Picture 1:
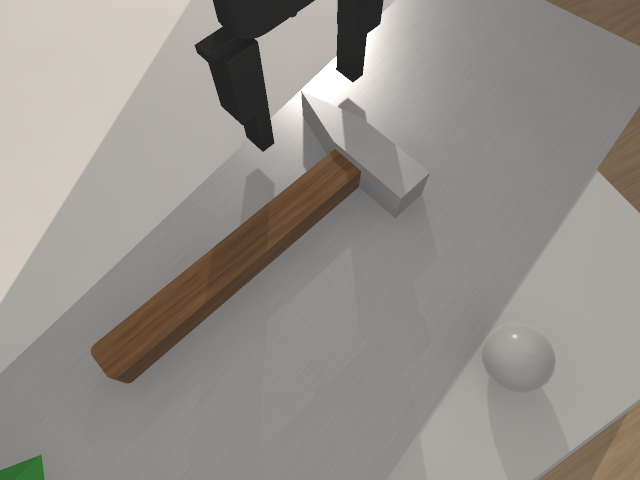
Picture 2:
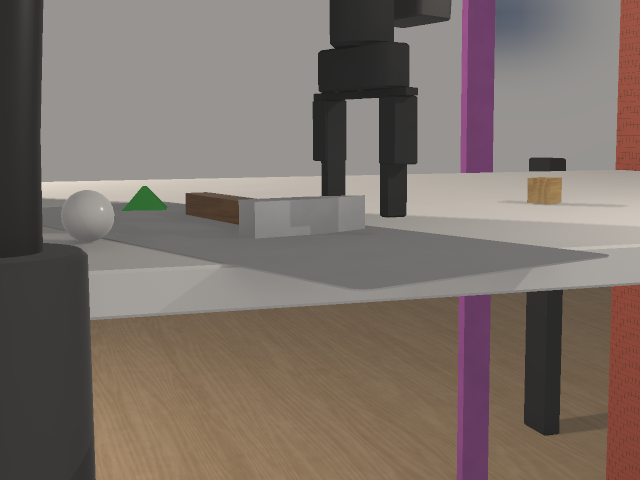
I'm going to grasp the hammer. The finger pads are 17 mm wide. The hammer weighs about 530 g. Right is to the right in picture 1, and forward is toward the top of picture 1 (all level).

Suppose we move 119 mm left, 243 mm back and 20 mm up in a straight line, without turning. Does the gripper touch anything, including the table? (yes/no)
yes
